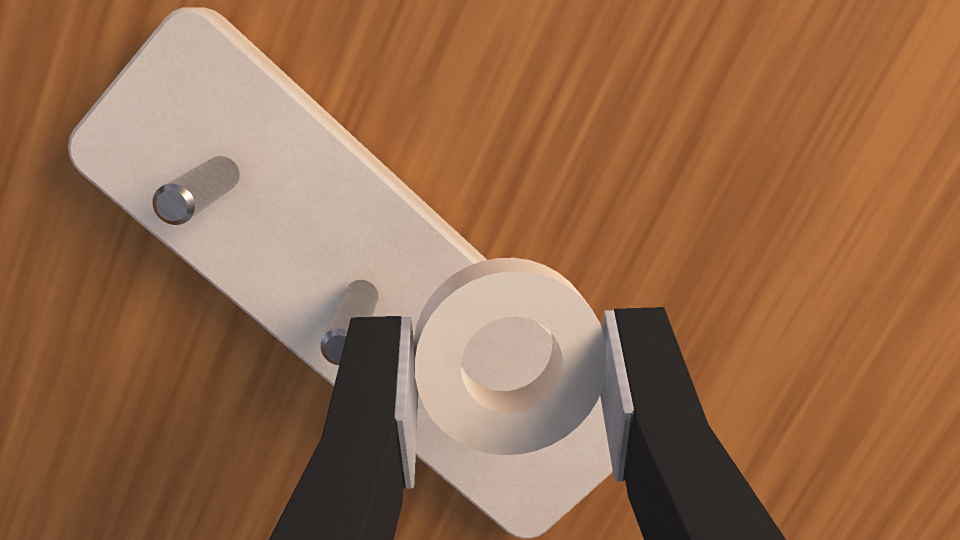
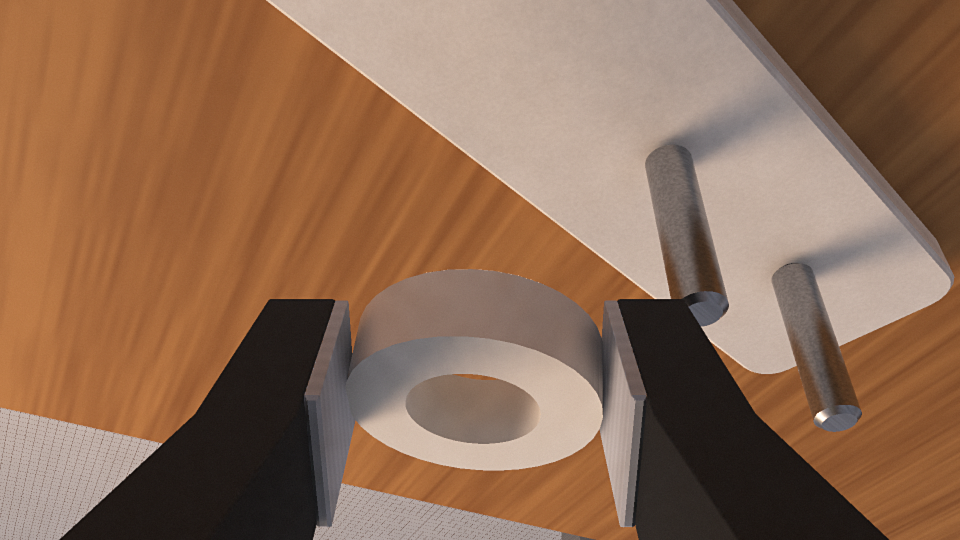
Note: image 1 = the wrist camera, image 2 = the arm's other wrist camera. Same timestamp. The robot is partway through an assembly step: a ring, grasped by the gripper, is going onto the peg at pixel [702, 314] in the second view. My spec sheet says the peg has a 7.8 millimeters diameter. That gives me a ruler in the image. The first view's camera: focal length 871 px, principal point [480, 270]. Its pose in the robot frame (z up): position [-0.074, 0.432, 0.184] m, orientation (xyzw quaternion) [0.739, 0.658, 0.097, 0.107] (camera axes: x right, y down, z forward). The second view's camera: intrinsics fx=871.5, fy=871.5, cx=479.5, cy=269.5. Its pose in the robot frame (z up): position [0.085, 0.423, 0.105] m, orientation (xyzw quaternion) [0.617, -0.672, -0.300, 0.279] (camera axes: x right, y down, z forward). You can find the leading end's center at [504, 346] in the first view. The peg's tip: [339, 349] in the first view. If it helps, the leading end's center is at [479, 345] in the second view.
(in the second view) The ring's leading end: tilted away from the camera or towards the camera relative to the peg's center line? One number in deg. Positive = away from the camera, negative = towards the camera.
-1
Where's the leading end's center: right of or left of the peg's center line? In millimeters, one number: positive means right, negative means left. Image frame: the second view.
-32
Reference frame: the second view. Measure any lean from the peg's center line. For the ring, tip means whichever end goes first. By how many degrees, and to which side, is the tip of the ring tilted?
6° to the right
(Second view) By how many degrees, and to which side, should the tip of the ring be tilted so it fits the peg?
6° to the left
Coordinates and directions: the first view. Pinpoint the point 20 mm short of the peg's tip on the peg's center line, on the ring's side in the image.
[321, 392]
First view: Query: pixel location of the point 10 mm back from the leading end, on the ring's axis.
[511, 364]
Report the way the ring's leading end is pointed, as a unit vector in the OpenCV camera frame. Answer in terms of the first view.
[-0.10, -0.24, 0.97]
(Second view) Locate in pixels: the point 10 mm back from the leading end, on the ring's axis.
[473, 407]
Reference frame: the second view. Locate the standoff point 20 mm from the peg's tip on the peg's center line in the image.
[729, 436]
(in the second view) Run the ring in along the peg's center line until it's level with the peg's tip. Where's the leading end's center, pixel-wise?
[479, 320]
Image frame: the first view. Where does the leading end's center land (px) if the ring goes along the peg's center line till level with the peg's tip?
[504, 337]
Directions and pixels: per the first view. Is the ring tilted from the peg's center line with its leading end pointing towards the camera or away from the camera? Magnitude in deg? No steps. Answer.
Away, 3°
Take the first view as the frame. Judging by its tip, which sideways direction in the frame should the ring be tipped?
Right
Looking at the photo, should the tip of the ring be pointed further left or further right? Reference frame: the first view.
It should be pointed further right.
